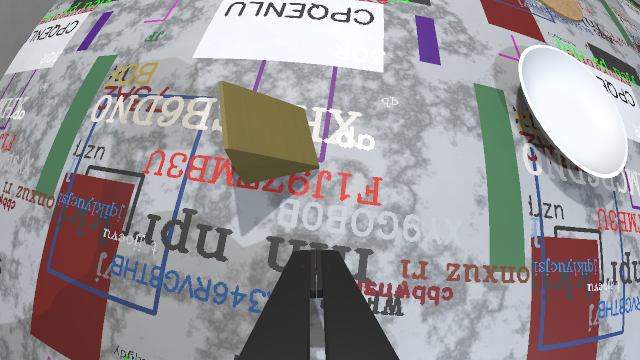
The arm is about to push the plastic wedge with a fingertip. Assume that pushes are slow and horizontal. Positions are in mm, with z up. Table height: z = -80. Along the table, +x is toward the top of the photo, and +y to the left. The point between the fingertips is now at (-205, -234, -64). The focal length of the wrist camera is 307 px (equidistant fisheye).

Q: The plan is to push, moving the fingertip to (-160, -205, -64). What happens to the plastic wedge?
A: It slides, and turns clockwise by about 10° (seen from above).

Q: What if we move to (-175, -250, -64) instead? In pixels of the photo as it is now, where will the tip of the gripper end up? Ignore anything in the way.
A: (350, 188)

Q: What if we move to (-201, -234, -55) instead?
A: (315, 242)
